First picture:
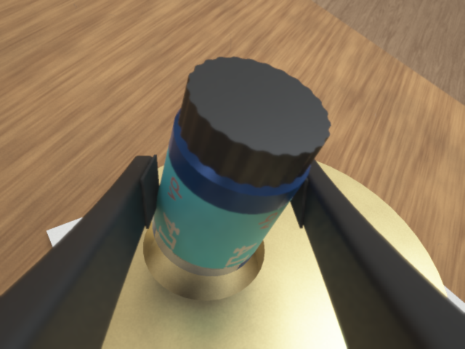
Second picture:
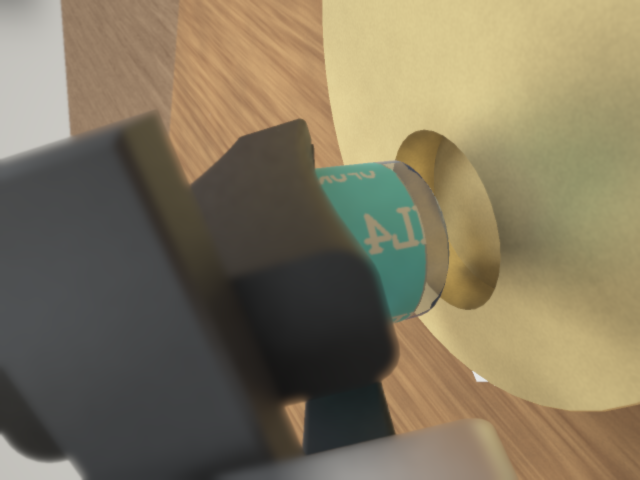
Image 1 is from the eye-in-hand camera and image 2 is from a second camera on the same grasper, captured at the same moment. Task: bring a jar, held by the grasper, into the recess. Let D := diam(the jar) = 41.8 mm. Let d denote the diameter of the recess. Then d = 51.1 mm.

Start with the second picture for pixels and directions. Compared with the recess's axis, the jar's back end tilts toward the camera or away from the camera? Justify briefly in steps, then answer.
Leading end at (402, 238)
10 mm back along its center line: (370, 244)
If it were straight, that would be at (369, 249)
The difference has a component of 2.0 px toward the camera
At about 1.33 px/mm, that's 2.0 / 1.33 = 1.5 mm
Its back end leans asin(1.5 / 10) = 9° that way, so its leading end points away from the camera
So: Toward
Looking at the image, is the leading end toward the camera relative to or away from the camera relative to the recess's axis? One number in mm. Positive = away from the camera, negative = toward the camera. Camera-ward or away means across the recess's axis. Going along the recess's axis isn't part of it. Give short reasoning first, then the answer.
The second picture: leading end at (402, 238), recess at (437, 221)
The first picture: leading end at (205, 228), recess at (205, 243)
Let g be the gap along the axis, d the offset away from the second picture's camera, and s the offset downward in the second picture
s ≈ 1.3 mm
In the second picture it looks 9.9 mm out along the axis: 0.88 g + 0.48 d = 9.9
In the first picture it looks -0.6 mm across the axis (right is positive): -0.47 d - 0.88 s = -0.6
Solving: g = 11.9 mm, d = -1.2 mm
So: -1.2
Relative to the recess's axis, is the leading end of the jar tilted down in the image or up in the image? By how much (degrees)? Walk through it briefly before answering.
Leading end at (402, 238)
10 mm back along its center line: (370, 244)
If it were straight, that would be at (369, 249)
The difference has a component of 4.2 px up in the image
At about 3.83 px/mm, that's 4.2 / 3.83 = 1.1 mm
Its back end leans asin(1.1 / 10) = 6° that way, so its leading end points down in the image
So: Down, 6 deg
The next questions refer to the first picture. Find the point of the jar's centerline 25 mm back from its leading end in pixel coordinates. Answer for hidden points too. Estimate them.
(222, 189)
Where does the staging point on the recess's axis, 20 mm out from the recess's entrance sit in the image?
(209, 211)
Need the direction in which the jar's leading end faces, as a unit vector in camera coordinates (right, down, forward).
[-0.29, 0.64, 0.71]
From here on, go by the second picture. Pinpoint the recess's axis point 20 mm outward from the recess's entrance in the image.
(372, 242)
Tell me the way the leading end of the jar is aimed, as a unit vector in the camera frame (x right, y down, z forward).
[0.91, -0.16, 0.39]
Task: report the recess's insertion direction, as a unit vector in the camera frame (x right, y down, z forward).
[0.92, -0.29, 0.25]
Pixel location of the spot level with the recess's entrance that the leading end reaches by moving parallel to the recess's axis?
(441, 225)
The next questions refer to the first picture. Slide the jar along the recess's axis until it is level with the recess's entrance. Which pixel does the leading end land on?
(203, 246)
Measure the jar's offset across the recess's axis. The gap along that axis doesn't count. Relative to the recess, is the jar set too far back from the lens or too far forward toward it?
Too far forward toward the lens, 1.6 mm.
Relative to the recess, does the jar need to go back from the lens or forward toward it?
Back from the lens, 1.6 mm.
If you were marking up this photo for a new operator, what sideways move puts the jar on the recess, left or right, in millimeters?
Right, 0.6 mm
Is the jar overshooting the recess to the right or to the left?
left
